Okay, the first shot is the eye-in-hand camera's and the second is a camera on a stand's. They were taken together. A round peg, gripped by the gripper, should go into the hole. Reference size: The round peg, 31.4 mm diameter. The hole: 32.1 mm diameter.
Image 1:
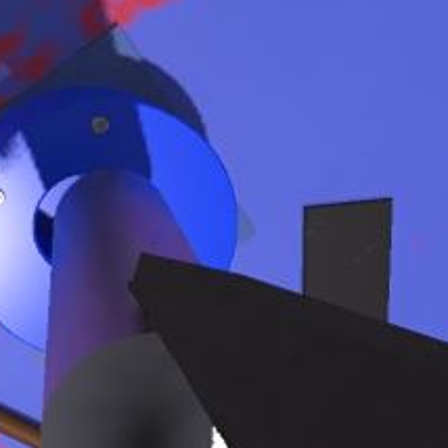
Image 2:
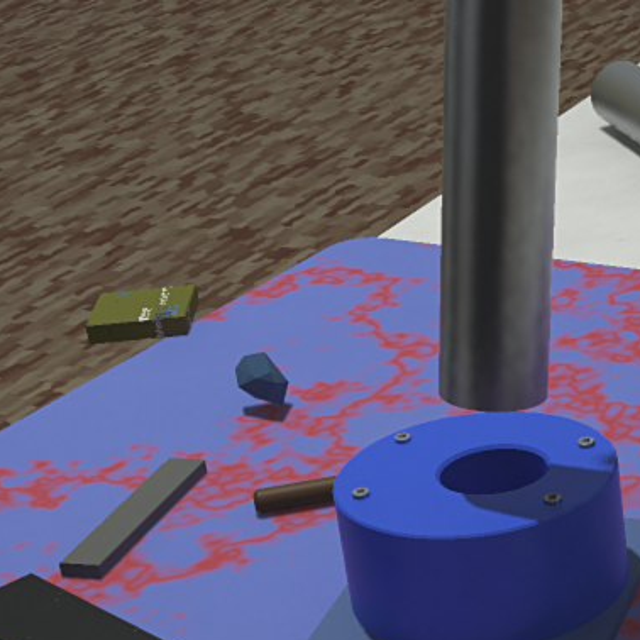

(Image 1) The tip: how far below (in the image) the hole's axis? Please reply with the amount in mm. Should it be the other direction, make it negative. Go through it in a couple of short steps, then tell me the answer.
Tip at (111, 224), hole at (87, 225)
Gap along the axis ≈ 26.9 mm
Pushed straight in, it lands at (93, 202)
Its miss has a component of 22.9 px up in the image
Scale that way ≈ 3.16 px/mm
Offset = 22.9 / 3.16 = 7.2 mm
So: -7.2
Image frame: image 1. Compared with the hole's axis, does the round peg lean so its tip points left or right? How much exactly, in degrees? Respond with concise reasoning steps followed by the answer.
Tip at (111, 224)
50 mm back along its center line: (122, 272)
If it were straight, that would be at (156, 280)
The difference has a component of 33.8 px left
At about 4.51 px/mm, that's 33.8 / 4.51 = 7.5 mm
Its tail end leans asin(7.5 / 50) = 9° that way, so its tip points right
So: 9° right
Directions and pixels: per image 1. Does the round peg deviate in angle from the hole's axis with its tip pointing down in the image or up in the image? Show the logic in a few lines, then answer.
Tip at (111, 224)
50 mm back along its center line: (122, 272)
If it were straight, that would be at (156, 280)
The difference has a component of 7.1 px up in the image
At about 4.27 px/mm, that's 7.1 / 4.27 = 1.7 mm
Its tail end leans asin(1.7 / 50) = 2° that way, so its tip points down in the image
So: Down
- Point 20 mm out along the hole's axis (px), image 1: (99, 242)
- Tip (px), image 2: (493, 393)
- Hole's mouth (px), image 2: (493, 468)
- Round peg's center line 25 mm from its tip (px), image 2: (495, 310)
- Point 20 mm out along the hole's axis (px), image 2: (485, 407)
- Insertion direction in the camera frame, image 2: [0.08, 0.89, 0.44]
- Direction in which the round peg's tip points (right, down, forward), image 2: [-0.05, 0.93, 0.38]
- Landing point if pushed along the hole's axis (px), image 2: (503, 477)
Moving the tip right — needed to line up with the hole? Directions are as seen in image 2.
No
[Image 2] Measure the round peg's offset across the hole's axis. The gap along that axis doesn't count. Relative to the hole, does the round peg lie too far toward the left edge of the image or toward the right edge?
It lies too far toward the right edge.
